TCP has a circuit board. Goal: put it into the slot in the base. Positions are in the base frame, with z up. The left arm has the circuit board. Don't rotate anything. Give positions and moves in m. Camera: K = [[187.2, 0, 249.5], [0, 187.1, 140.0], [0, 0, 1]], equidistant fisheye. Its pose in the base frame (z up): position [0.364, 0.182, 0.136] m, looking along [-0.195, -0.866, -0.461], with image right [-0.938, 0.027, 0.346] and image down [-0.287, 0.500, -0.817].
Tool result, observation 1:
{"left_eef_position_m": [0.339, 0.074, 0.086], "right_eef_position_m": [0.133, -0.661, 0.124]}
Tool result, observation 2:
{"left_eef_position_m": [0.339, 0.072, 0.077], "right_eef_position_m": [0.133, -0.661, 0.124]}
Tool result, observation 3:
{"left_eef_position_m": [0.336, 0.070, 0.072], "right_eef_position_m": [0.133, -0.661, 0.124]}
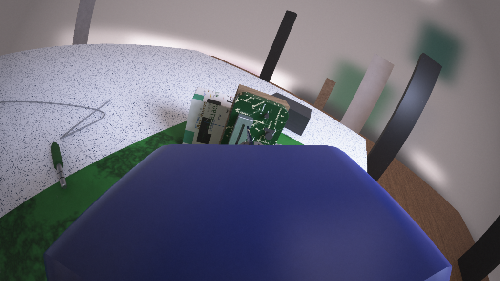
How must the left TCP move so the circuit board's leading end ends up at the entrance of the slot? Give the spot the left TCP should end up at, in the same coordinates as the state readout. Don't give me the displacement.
[0.341, 0.054, 0.065]
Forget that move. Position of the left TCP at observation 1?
[0.339, 0.074, 0.086]
